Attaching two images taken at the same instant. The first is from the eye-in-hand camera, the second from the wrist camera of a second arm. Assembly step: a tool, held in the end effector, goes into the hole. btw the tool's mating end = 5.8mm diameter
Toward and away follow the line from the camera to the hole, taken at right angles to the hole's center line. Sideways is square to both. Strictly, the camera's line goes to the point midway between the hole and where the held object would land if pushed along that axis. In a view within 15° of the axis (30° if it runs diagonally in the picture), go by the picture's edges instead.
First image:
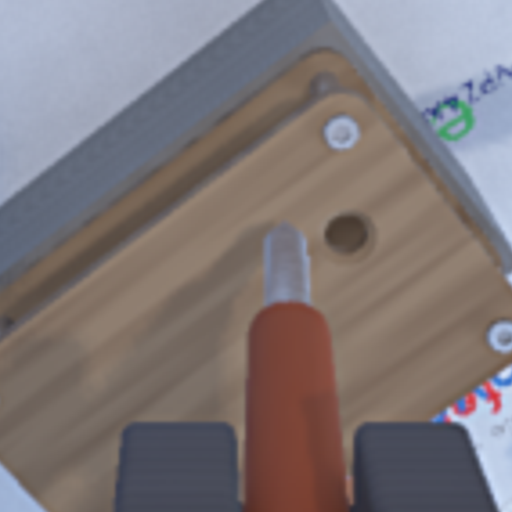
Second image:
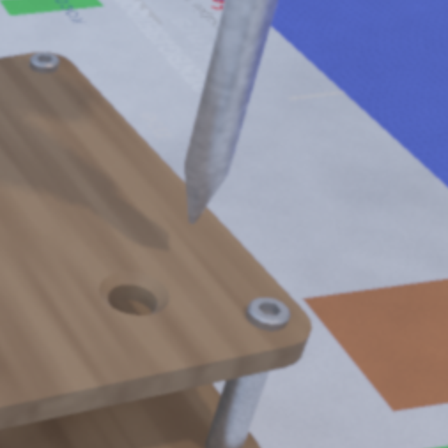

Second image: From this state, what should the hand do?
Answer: Swing the tool's tail end 3 deg towards the camera, pivoting on its tip. Shift the tool 5.1 mm left and 9.7 mm towards the camera. Then guide it straight in.
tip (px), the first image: [284, 223]
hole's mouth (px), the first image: [346, 237]
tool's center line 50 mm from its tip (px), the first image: [291, 383]
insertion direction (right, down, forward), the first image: [0.00, -0.32, 0.95]
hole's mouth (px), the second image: [134, 293]
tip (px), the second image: [192, 222]
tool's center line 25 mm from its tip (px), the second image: [237, 52]
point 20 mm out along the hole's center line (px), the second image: [161, 169]
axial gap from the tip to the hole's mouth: 6.4 mm
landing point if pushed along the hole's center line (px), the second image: [182, 259]
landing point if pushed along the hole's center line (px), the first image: [281, 208]
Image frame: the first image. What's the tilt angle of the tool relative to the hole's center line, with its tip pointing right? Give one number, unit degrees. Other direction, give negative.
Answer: +3
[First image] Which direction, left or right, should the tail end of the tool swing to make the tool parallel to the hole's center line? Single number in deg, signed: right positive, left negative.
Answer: +3
